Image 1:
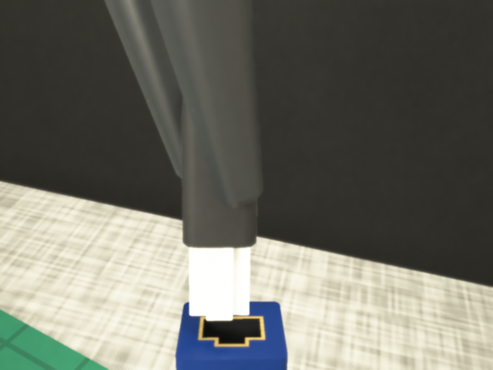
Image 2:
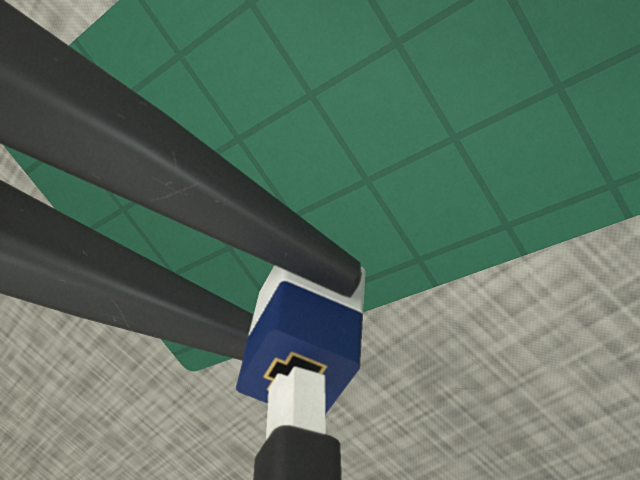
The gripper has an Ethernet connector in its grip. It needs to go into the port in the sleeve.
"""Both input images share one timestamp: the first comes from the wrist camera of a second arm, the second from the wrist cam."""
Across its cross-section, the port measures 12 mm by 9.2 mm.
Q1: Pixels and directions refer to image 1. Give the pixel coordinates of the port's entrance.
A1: (231, 327)

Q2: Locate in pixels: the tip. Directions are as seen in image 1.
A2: (219, 308)

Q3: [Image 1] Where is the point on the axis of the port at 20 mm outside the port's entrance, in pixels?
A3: (231, 239)

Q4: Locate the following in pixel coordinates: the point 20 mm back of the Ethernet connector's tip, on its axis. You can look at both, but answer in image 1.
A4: (219, 213)

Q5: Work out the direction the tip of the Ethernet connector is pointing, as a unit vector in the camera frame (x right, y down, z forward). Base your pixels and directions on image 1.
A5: [-0.01, 0.98, 0.21]

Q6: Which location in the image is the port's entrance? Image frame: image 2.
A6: (296, 378)

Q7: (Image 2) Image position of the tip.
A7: (298, 387)

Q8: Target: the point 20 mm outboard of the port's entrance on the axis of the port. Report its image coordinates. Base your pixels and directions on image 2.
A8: (284, 455)

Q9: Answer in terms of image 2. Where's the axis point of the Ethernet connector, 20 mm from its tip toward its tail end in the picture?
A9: (296, 472)

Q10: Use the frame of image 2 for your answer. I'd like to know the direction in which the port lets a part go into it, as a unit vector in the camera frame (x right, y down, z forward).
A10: [0.09, -0.58, 0.81]

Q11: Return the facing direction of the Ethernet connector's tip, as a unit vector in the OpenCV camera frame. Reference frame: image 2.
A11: [-0.01, -0.62, 0.78]

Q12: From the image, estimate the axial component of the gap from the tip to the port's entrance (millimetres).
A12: 4.6 mm

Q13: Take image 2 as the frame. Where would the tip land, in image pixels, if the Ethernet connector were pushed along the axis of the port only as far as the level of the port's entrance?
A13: (300, 370)

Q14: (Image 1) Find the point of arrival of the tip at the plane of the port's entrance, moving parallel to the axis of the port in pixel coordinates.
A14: (219, 328)

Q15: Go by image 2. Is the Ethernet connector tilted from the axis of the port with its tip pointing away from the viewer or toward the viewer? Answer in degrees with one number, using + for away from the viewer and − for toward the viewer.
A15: -2

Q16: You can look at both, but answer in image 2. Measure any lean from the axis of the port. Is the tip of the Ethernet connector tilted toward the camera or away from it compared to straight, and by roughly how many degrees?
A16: Toward the camera, 2°

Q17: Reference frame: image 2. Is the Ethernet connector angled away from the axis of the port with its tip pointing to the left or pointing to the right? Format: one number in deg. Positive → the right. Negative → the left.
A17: -6

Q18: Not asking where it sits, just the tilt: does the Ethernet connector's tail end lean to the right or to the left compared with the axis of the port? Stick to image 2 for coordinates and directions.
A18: right

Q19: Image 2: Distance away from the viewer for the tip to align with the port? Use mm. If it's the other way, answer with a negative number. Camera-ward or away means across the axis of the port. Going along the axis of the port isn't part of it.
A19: 2.4

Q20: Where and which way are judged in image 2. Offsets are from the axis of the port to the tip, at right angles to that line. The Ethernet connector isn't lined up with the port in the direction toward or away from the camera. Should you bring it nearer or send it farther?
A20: Farther

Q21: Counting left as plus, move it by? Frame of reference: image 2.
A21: 0.7 mm

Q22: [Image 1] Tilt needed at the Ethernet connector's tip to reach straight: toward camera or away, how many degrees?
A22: Away, 6°
